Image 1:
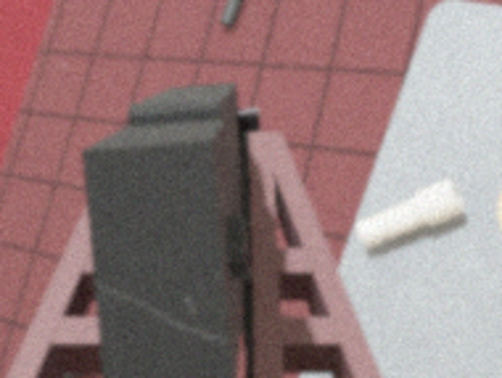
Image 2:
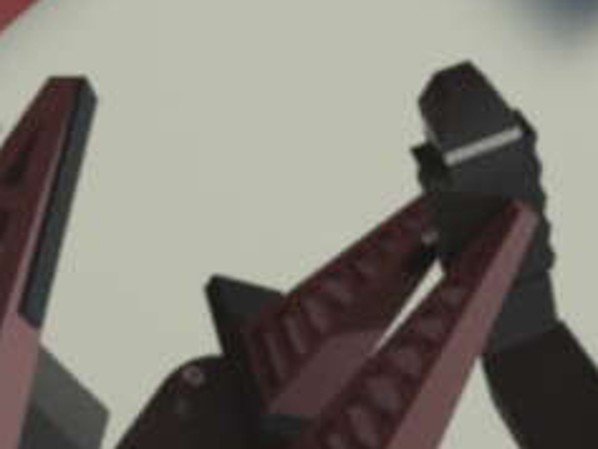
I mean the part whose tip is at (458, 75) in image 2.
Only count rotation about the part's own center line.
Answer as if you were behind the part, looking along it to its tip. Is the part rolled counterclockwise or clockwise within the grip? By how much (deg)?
Counterclockwise, 5°

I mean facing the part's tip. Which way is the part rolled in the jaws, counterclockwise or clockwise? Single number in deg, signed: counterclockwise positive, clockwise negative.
-5

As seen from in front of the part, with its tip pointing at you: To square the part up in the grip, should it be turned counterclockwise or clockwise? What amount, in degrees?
Counterclockwise, 5°
